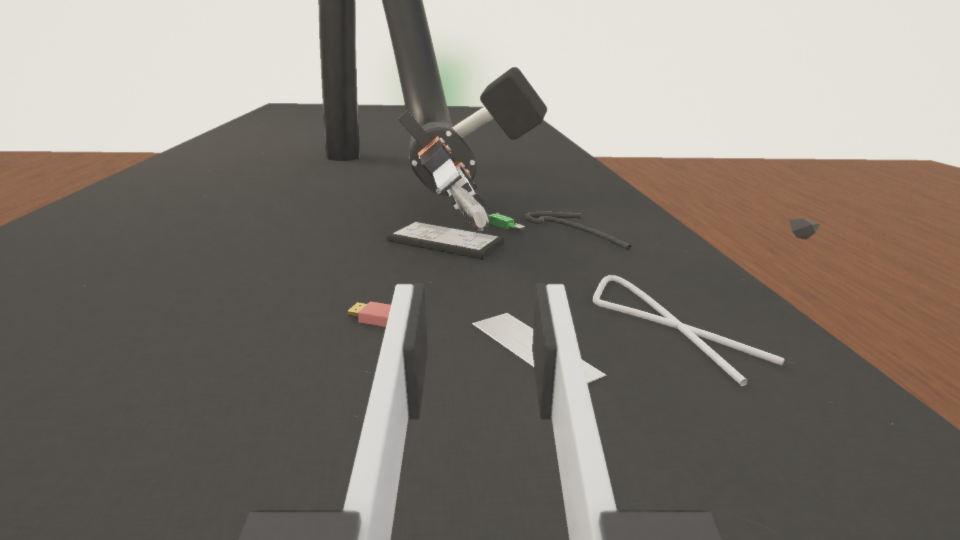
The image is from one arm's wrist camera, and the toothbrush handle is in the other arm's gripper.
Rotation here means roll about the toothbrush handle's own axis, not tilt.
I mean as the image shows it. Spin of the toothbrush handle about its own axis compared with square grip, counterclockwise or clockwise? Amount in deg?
Clockwise, 18°
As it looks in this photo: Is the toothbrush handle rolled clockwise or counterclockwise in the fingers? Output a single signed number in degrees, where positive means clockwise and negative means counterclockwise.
18
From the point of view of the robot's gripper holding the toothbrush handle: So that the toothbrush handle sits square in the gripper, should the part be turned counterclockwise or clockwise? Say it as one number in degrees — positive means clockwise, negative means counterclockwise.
18
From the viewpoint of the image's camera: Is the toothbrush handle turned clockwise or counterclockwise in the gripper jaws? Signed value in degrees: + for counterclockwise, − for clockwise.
-18
